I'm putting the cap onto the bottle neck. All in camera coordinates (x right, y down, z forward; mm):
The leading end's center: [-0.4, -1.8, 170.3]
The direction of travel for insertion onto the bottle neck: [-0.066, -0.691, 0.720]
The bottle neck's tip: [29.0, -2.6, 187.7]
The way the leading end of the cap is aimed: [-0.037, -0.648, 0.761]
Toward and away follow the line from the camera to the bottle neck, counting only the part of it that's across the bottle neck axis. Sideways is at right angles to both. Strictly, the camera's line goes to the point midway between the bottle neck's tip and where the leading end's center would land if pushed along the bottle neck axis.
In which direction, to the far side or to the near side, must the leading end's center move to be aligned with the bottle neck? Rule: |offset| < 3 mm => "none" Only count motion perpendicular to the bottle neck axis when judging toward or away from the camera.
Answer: far side
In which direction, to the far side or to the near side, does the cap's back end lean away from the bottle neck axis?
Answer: near side
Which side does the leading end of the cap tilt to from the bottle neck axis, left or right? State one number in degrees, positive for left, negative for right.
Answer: -1.0
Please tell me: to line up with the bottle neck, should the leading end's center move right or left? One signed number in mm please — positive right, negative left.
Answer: 27.6
